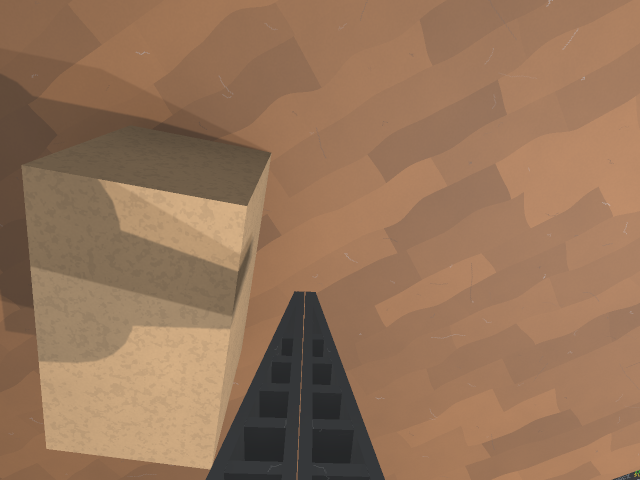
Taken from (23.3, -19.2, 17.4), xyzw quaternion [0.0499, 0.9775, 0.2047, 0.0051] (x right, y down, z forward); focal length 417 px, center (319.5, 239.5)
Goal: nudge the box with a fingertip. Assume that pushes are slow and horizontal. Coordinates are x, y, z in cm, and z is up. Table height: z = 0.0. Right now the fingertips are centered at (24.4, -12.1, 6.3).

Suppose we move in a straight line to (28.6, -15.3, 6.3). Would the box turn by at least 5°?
Yes

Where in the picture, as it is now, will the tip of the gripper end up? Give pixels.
(144, 225)

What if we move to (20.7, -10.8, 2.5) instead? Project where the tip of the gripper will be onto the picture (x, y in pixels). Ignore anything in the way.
(402, 273)
